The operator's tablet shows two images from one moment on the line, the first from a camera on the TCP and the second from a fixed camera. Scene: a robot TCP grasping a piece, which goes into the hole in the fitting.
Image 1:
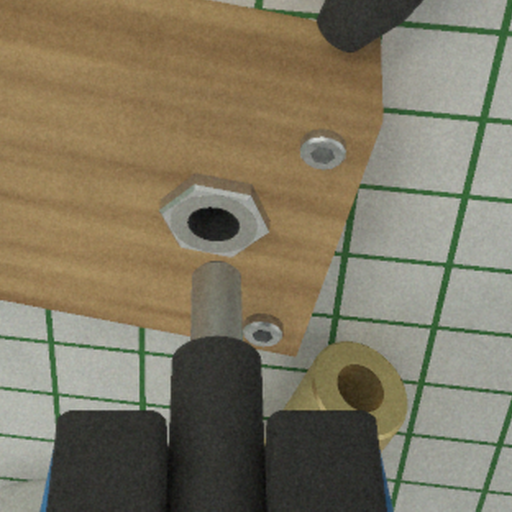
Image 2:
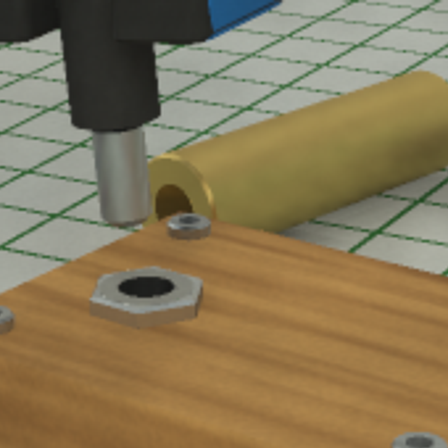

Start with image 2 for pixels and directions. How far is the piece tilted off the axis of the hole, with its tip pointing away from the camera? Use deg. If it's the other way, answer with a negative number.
-3

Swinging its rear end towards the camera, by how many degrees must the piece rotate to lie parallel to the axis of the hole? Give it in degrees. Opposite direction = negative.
3

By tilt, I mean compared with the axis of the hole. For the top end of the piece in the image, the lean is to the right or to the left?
left

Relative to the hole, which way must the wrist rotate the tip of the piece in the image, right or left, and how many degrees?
Left, 5 degrees

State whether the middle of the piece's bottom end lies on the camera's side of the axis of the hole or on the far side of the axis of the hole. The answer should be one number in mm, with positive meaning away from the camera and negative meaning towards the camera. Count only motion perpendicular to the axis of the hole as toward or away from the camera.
-1.0
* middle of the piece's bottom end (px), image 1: (216, 271)
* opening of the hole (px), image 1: (213, 224)
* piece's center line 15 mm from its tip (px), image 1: (216, 399)
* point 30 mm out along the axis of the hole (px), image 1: (181, 477)
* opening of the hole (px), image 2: (146, 287)
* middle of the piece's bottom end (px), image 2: (127, 222)
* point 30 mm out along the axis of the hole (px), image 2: (140, 5)
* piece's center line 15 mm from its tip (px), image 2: (111, 79)
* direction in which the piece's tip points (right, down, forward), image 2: [0.10, 0.87, 0.47]
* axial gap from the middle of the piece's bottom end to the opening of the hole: 7.7 mm
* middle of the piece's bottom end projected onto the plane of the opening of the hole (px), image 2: (129, 290)
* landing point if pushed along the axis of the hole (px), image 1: (223, 215)

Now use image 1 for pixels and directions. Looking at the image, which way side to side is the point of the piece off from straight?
Left

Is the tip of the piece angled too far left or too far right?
Too far left
